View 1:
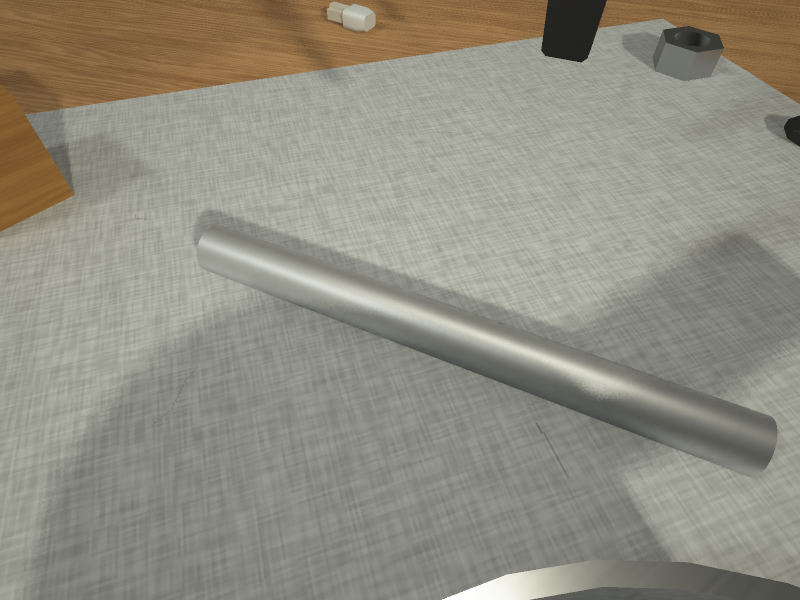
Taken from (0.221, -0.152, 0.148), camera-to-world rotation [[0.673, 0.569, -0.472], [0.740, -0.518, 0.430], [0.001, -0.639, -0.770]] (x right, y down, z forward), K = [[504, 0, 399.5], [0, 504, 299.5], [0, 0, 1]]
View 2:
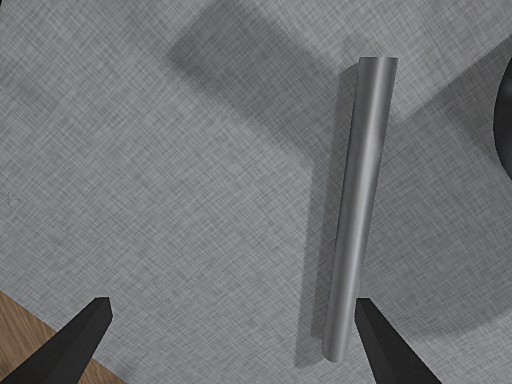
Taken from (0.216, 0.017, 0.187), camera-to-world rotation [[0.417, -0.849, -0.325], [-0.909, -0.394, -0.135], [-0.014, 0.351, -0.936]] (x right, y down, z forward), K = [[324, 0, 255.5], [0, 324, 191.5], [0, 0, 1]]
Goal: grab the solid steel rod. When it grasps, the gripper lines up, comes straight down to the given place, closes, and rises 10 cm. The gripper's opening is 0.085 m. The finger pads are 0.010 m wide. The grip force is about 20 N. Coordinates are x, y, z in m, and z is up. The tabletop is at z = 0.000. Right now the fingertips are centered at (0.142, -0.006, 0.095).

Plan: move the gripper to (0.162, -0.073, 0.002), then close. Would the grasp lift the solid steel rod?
Yes

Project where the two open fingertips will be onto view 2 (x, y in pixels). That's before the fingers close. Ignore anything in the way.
(287, 218) and (424, 218)

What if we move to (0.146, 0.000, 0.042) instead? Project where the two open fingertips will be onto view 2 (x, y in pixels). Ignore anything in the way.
(146, 223) and (317, 223)

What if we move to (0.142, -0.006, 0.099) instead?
(107, 313) and (357, 313)
